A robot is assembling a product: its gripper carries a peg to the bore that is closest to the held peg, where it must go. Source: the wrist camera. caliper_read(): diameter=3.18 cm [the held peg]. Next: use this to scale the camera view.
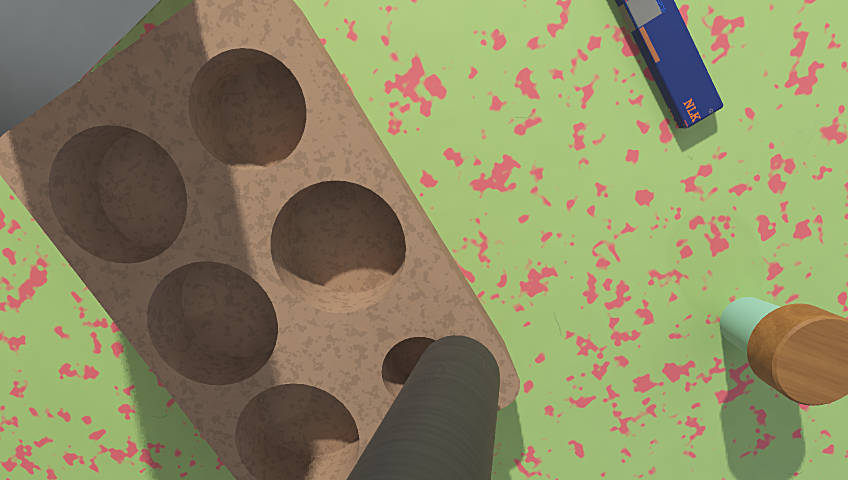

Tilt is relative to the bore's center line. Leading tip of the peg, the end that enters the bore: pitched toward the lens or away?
Away
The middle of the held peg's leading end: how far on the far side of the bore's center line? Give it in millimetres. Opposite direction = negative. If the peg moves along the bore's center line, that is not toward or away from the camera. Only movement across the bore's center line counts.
-7
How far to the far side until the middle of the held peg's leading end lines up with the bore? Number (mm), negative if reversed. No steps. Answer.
+7
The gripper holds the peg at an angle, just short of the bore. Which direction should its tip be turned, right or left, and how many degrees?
Left, 11 degrees
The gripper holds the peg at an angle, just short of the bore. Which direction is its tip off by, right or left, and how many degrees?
Right, 11 degrees
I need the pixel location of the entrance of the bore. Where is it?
(419, 372)
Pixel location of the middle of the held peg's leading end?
(458, 375)
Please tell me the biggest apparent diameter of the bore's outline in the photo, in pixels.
76
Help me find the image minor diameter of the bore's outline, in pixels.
69
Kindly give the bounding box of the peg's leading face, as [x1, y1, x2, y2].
[417, 335, 500, 415]
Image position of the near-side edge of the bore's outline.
(417, 336)
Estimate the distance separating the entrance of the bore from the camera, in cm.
20.1 cm
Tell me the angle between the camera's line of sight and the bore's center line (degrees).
27
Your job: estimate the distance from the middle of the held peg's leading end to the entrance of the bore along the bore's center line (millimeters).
18
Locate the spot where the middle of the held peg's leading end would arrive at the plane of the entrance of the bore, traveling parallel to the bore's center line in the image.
(455, 355)
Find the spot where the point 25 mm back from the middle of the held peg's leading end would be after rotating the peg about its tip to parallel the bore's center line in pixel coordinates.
(463, 412)
